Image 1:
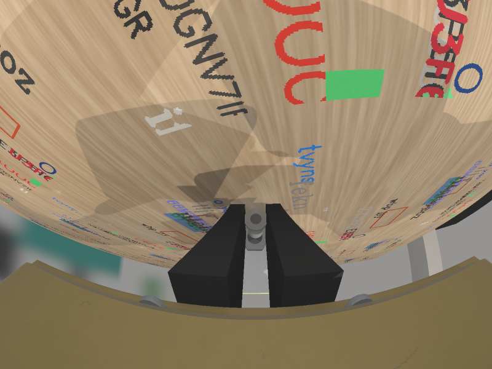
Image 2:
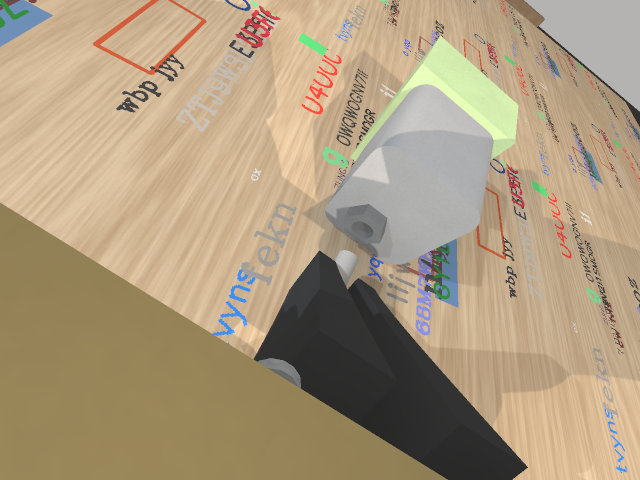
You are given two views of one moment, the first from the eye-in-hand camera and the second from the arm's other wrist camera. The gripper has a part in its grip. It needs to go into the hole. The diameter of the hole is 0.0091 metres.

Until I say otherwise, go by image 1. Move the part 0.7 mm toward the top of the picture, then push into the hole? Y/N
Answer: Yes. It's already straight, so go ahead.
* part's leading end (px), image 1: (255, 231)
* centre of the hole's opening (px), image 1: (254, 236)
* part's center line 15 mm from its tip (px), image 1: (255, 222)
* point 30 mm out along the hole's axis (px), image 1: (255, 220)
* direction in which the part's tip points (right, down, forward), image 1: [0.03, 0.48, 0.88]
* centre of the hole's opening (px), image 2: (362, 230)
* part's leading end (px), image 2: (348, 257)
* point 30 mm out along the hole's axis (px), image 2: (330, 293)
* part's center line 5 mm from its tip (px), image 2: (342, 268)
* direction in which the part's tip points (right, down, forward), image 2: [0.44, -0.71, 0.55]
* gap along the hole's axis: 14.6 mm
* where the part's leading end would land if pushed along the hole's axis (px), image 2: (362, 229)
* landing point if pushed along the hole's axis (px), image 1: (255, 237)
